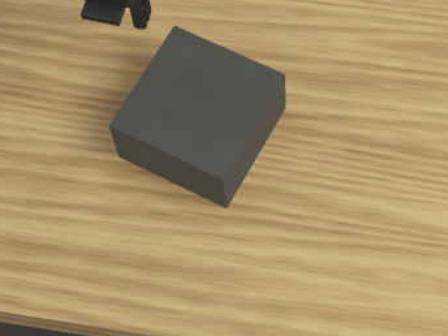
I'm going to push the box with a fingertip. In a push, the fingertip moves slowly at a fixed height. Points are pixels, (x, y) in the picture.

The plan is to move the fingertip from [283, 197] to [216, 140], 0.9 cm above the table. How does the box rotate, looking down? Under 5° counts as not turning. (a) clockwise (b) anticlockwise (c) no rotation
c
